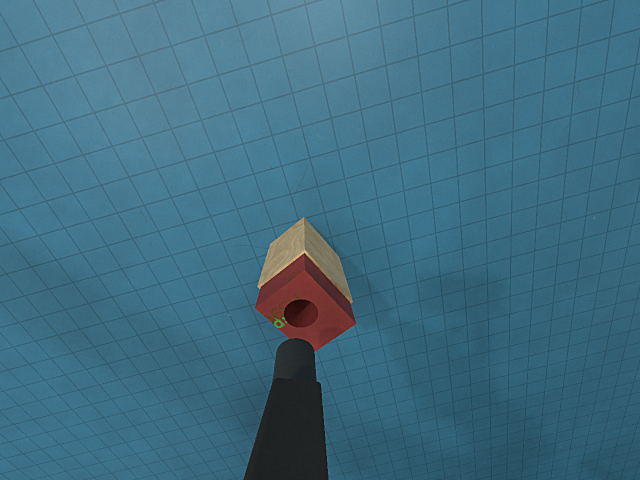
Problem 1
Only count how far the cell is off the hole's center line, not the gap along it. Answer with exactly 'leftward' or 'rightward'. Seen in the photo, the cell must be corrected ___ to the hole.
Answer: rightward
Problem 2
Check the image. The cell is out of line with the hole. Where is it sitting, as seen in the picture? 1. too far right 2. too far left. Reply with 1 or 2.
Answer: 2
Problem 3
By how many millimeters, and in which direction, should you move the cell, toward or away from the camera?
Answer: 1.5 mm away from the camera
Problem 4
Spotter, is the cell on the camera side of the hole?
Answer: Yes
